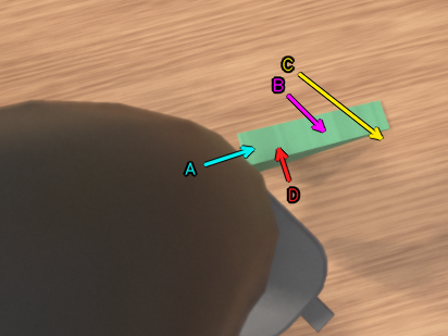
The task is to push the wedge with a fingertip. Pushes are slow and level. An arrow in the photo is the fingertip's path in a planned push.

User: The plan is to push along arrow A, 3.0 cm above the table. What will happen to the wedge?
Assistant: It slides along with almost no turn.
